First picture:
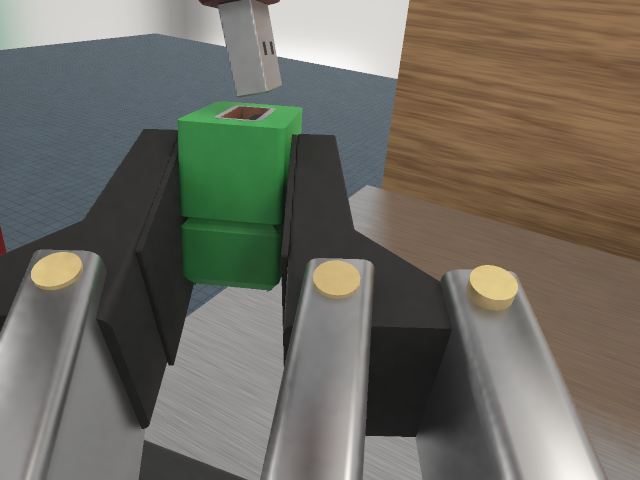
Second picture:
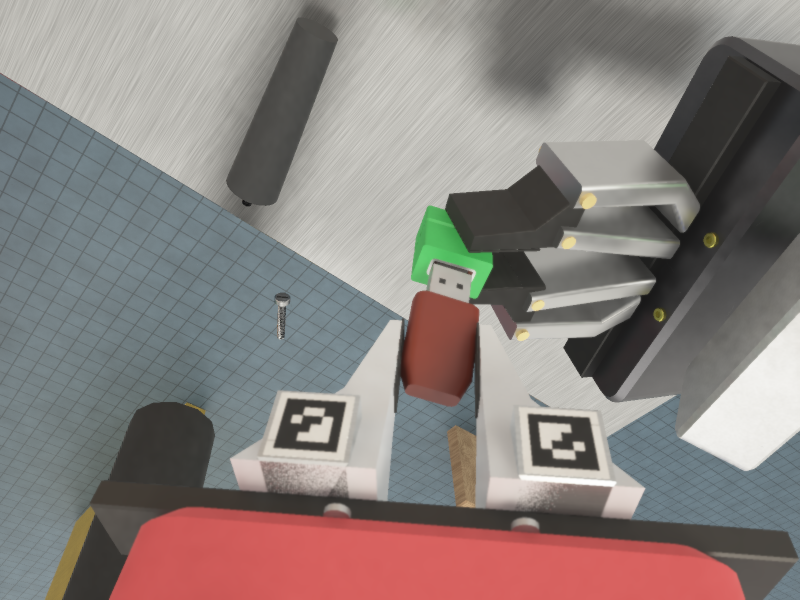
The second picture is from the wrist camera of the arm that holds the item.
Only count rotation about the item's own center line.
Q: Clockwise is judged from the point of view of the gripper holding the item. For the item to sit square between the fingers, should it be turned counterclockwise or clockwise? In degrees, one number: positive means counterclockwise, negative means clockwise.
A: 17.0
